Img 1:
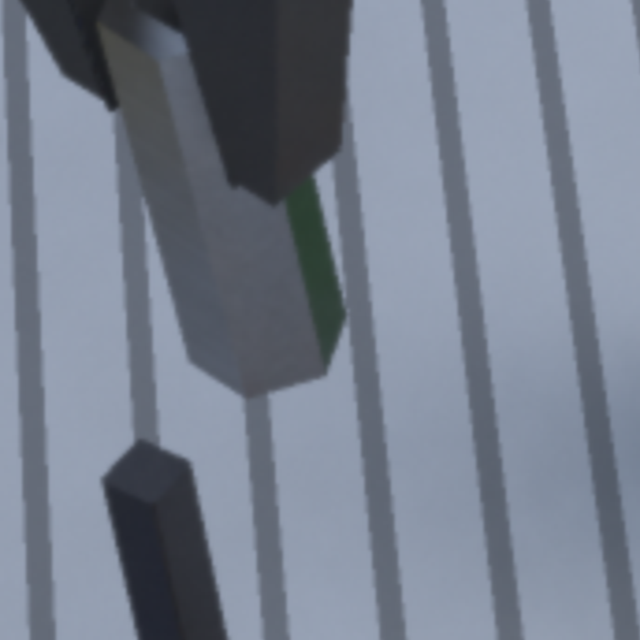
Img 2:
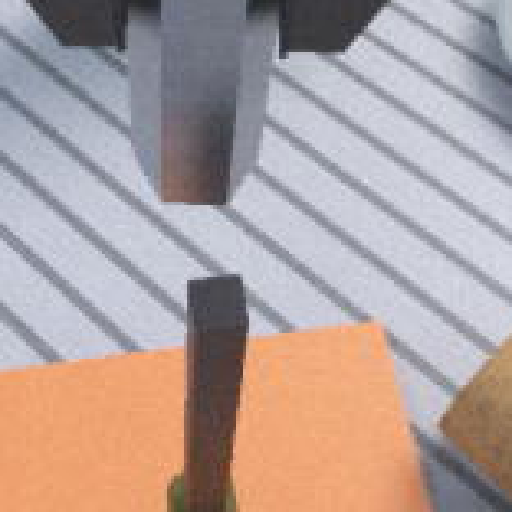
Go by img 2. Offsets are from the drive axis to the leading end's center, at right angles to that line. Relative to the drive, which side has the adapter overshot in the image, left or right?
Left

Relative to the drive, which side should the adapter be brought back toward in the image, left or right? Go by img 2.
Right

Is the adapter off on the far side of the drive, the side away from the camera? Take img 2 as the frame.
Yes

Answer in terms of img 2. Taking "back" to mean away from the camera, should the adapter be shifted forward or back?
forward

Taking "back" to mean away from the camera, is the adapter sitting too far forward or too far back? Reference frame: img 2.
too far back

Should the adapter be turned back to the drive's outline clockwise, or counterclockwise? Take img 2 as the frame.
counterclockwise

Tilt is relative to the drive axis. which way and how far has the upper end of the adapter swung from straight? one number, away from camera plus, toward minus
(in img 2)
-3°

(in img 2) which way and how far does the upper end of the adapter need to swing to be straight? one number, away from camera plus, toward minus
+3°

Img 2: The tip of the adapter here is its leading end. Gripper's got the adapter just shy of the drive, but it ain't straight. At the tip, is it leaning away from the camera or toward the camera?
Away
